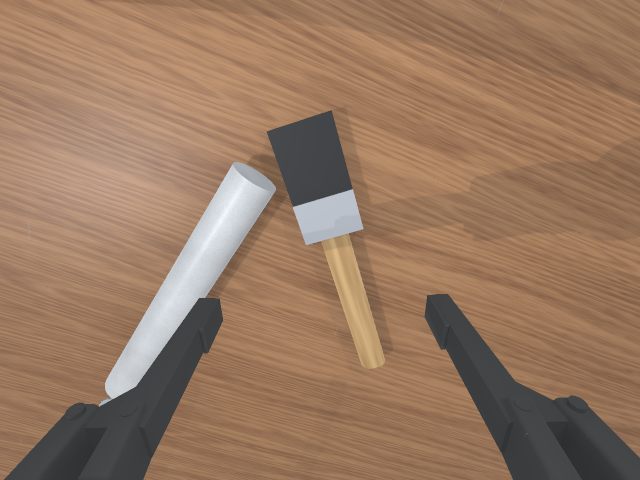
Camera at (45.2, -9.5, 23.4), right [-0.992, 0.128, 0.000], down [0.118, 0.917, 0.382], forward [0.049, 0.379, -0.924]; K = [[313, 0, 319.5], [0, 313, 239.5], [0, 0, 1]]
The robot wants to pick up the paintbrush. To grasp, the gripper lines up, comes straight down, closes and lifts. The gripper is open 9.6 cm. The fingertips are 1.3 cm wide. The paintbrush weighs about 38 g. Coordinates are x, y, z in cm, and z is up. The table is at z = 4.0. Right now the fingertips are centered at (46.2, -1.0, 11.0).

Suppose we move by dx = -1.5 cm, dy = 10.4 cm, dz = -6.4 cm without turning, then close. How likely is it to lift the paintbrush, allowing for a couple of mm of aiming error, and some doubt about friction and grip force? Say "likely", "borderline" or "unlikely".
unlikely

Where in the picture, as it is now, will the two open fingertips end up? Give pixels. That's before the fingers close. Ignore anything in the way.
(296, 369) and (419, 367)

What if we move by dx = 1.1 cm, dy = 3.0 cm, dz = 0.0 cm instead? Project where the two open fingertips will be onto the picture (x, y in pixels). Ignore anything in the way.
(215, 361) and (404, 358)

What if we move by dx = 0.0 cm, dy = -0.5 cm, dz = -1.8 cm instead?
(229, 279) and (414, 276)

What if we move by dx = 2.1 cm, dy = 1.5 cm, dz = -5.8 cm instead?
(221, 280) and (366, 278)

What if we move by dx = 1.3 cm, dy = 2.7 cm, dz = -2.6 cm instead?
(223, 324) and (388, 321)
